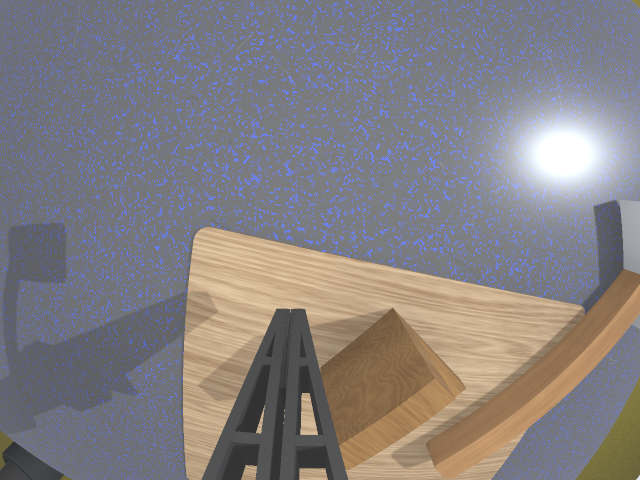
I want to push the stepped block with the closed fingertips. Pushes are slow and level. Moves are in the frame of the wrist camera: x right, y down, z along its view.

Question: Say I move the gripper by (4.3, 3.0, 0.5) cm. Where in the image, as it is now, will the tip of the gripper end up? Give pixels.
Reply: (397, 385)

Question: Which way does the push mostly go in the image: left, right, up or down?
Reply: right

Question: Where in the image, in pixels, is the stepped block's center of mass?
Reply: (388, 384)

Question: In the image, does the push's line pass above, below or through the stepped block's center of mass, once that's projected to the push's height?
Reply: Above it

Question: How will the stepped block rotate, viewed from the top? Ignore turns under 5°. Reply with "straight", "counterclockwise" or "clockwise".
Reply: clockwise
